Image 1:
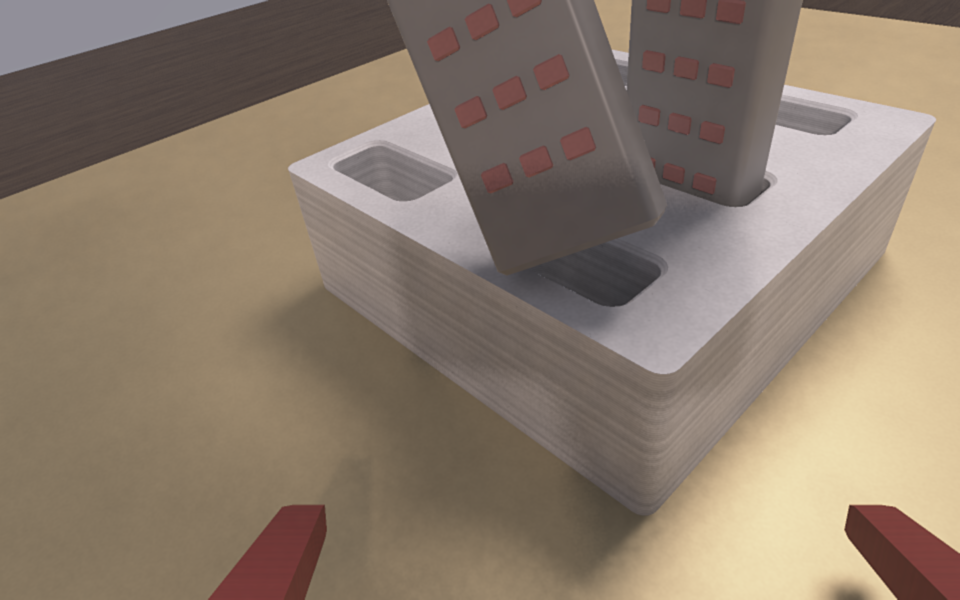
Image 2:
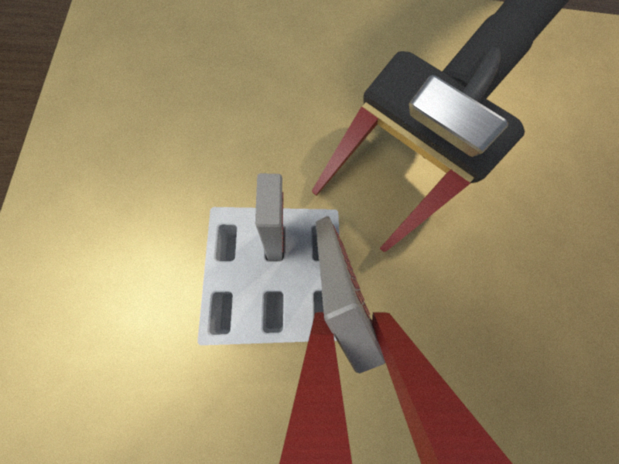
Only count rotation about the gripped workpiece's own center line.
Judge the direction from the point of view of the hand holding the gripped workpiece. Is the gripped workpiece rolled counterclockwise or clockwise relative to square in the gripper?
Counterclockwise
